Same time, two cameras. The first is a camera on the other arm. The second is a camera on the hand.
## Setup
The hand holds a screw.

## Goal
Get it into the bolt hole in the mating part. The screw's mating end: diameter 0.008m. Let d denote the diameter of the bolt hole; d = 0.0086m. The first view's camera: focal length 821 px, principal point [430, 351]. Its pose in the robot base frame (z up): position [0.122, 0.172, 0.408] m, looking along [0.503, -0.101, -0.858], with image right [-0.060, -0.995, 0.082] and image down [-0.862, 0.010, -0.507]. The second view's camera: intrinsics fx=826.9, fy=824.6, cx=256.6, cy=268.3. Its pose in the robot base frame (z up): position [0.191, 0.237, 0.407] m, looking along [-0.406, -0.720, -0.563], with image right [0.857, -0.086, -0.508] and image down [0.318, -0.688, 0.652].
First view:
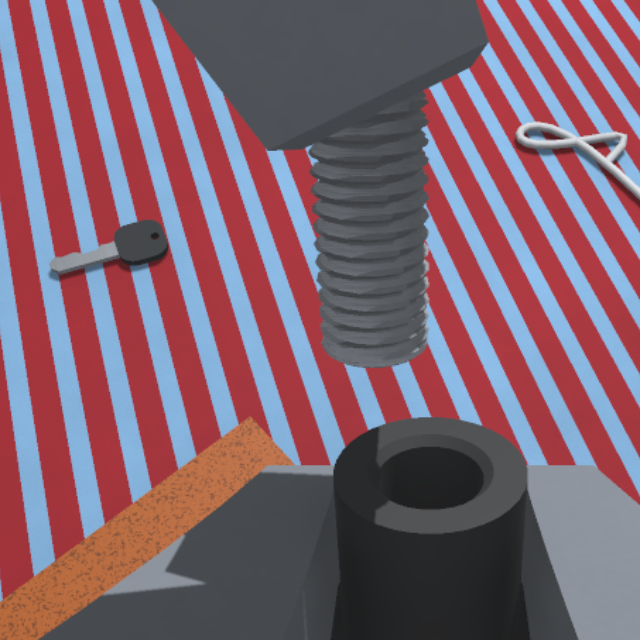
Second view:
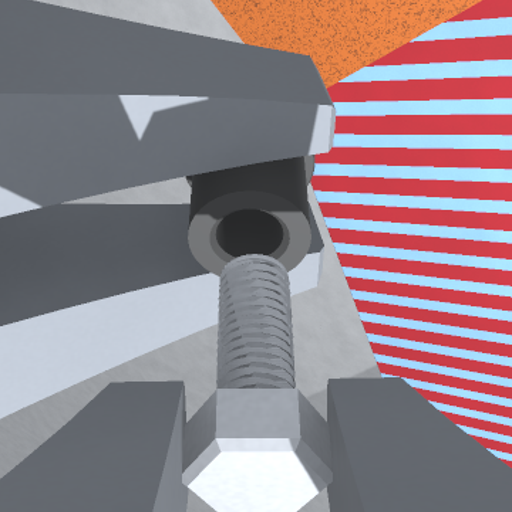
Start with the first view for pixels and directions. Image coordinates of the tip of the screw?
[375, 344]
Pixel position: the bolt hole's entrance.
[430, 469]
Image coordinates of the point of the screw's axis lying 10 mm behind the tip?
[370, 214]
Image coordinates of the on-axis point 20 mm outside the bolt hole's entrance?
[430, 230]
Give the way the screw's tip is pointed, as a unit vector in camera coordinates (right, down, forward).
[0.00, 0.88, 0.47]
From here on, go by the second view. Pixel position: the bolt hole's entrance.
[249, 238]
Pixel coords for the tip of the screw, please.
[254, 277]
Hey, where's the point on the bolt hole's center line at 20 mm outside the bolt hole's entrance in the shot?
[251, 362]
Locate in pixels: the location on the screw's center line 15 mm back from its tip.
[256, 383]
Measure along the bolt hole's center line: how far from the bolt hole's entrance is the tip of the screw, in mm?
11.0 mm
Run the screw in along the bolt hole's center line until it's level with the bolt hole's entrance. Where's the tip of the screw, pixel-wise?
[253, 214]
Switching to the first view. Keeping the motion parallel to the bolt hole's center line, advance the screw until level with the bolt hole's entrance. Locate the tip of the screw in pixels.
[379, 466]
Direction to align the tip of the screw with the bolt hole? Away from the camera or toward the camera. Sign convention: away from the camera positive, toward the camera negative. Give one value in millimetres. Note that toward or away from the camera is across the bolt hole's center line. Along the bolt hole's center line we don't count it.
-0.6
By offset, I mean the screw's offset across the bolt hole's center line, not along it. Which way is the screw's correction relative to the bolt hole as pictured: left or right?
Right
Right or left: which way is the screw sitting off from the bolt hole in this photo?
left
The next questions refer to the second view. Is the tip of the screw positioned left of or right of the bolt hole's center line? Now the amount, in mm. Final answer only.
0.5 mm right
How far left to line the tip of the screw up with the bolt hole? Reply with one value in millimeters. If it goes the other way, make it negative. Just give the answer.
0.5
